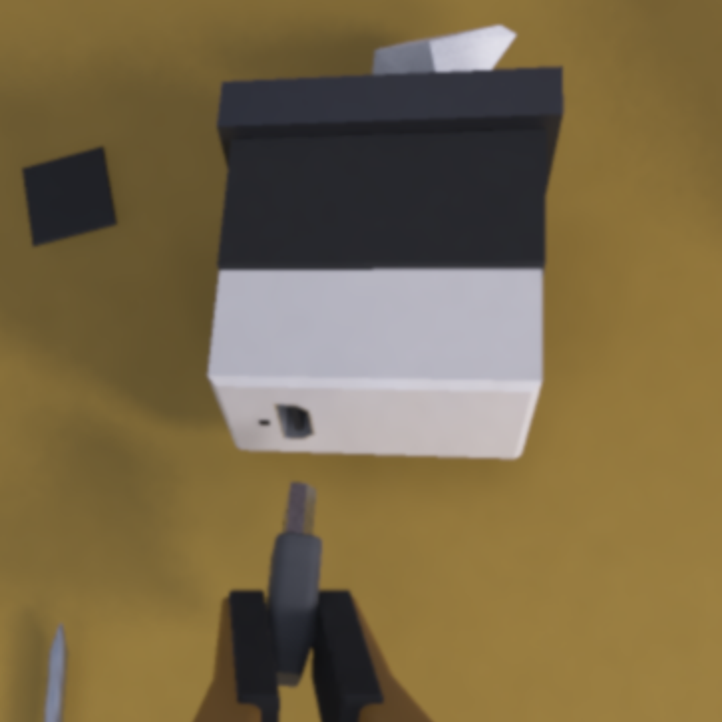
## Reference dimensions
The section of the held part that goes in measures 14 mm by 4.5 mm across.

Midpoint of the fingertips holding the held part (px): [287, 633]
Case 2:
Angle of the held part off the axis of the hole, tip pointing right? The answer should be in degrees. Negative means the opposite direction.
0
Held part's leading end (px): [300, 497]
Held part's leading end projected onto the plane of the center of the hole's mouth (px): [306, 424]
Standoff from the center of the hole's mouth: 13.4 mm
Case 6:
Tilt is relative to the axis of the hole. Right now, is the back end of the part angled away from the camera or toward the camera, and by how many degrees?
Toward the camera, 3 degrees
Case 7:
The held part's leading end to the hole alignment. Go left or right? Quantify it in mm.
Left, 1.8 mm
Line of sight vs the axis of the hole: 67°
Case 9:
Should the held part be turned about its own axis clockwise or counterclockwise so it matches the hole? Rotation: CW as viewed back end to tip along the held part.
Counterclockwise
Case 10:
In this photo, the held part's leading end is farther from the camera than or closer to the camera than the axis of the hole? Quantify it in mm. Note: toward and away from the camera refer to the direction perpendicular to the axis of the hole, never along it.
Farther, 0.7 mm
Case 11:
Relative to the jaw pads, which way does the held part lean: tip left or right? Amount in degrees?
Right, 7°
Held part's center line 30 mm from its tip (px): [285, 672]
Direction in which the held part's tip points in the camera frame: [0.12, -0.93, 0.35]
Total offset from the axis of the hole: 2.0 mm
